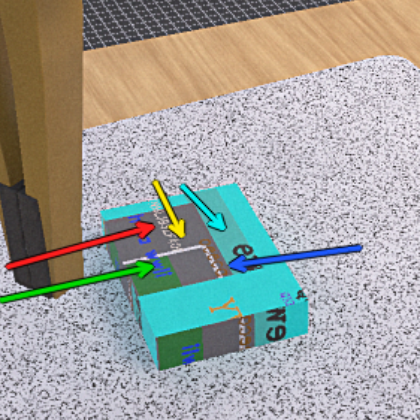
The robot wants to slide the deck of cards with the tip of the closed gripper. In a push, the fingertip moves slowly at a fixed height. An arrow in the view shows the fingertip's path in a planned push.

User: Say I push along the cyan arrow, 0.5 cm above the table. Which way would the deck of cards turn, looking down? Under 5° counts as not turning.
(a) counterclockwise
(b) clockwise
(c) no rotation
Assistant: b
